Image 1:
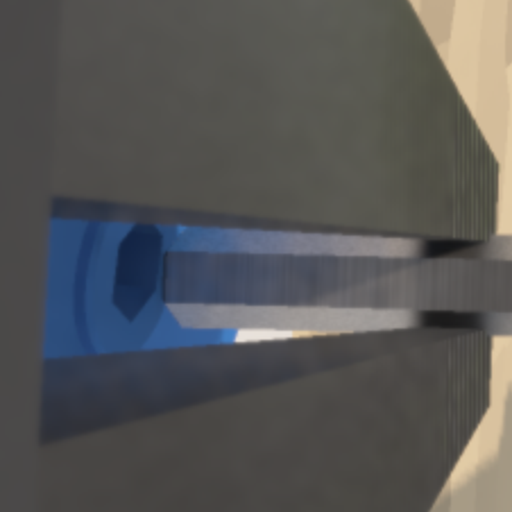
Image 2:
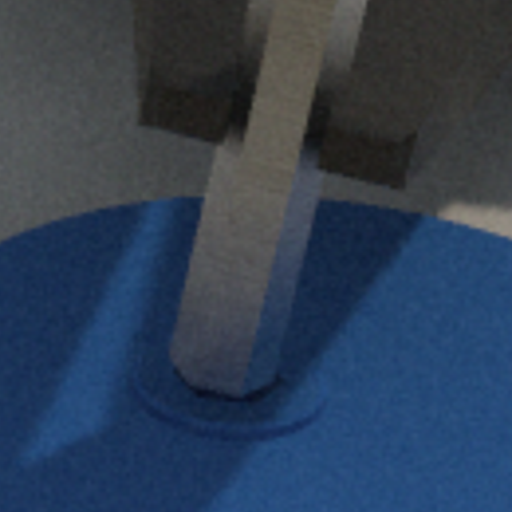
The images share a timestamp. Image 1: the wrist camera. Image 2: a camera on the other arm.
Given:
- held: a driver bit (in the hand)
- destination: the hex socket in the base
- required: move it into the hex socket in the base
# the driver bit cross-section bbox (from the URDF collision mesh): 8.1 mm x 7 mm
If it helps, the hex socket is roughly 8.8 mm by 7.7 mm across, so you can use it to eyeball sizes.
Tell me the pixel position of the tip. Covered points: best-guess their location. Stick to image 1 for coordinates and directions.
[178, 276]

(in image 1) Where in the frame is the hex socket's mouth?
[137, 267]

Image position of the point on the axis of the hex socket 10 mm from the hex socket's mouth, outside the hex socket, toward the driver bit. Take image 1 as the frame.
[264, 286]

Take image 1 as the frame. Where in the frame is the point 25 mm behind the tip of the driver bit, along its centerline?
[490, 285]

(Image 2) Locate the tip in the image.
[219, 373]

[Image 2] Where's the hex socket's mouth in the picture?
[229, 376]

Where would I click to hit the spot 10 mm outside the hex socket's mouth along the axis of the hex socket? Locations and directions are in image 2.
[240, 261]

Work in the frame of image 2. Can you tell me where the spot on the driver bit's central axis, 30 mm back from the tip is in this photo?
[304, 15]

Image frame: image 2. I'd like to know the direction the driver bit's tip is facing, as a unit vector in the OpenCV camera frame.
[-0.18, 0.89, 0.42]

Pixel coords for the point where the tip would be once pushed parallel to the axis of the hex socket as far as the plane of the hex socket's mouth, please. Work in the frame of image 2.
[217, 395]

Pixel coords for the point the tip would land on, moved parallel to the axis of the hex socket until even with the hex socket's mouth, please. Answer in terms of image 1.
[154, 273]

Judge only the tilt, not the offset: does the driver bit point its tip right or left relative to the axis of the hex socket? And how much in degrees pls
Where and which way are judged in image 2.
Left, 7 deg

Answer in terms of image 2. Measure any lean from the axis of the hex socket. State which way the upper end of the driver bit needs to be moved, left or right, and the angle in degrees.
Left, 7 degrees

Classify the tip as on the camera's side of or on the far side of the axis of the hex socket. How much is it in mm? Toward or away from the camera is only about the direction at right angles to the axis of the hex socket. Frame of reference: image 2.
Camera's side, 3.2 mm

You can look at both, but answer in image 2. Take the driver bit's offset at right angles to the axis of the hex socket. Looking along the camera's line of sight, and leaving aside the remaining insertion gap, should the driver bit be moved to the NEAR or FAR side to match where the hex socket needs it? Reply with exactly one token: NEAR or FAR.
FAR
